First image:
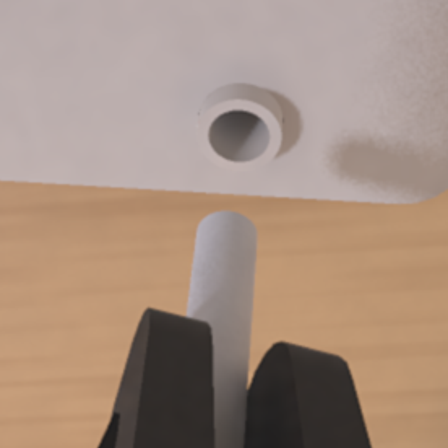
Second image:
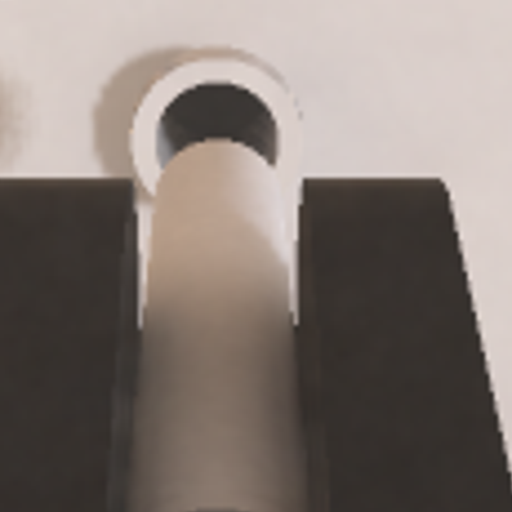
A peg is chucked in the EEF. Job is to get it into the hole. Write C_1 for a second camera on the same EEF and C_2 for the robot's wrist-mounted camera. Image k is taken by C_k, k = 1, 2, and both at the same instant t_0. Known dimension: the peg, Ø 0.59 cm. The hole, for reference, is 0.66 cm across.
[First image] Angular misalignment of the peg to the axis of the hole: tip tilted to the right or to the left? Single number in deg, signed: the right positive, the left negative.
0
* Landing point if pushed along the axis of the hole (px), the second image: (216, 126)
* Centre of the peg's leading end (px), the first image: (227, 235)
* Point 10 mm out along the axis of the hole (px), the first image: (232, 195)
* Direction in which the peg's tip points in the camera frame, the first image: [0.07, -0.74, 0.67]
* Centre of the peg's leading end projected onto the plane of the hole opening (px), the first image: (236, 143)
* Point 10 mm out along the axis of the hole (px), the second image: (217, 192)
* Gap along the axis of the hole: 1.50 cm
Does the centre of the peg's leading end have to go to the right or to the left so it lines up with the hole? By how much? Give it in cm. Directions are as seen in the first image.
Right, 0.02 cm
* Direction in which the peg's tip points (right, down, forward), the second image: [0.00, -0.31, 0.95]
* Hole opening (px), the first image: (239, 136)
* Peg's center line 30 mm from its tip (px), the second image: (217, 439)
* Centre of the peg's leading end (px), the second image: (217, 201)
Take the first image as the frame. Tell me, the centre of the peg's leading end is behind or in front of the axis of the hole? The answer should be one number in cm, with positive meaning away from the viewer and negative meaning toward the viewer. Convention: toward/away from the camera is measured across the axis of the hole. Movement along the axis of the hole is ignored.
+0.09
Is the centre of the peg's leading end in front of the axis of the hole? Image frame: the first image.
No
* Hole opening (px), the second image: (217, 142)
